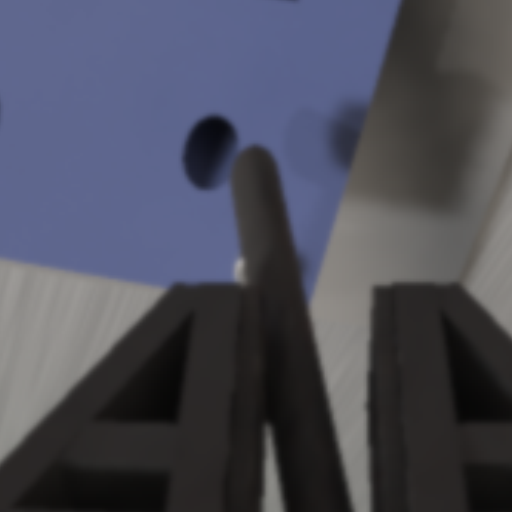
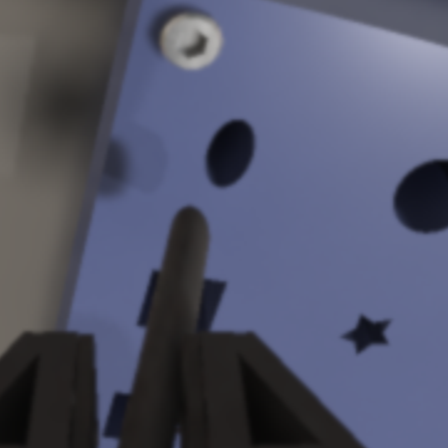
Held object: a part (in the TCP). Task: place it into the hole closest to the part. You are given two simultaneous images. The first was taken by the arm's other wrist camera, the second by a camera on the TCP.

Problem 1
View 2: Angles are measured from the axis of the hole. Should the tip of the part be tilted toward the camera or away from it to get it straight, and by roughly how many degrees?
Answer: Toward the camera, 4°
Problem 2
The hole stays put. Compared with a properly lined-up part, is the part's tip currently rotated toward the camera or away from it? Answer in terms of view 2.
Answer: The tip is rotated 4° away from the camera.
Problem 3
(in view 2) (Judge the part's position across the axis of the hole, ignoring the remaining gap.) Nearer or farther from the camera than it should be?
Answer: farther
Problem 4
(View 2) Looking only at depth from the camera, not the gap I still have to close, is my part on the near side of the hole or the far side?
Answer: It's on the far side.
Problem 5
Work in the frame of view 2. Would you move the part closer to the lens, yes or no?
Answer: Yes
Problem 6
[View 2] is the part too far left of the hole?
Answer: yes
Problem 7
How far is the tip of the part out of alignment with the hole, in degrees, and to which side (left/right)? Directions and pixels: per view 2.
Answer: 9 degrees, right
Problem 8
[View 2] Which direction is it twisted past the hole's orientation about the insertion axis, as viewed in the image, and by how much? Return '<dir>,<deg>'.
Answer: counterclockwise,12
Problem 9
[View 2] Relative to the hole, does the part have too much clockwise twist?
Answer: No.
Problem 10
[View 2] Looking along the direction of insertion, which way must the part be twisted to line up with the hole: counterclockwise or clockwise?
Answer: clockwise
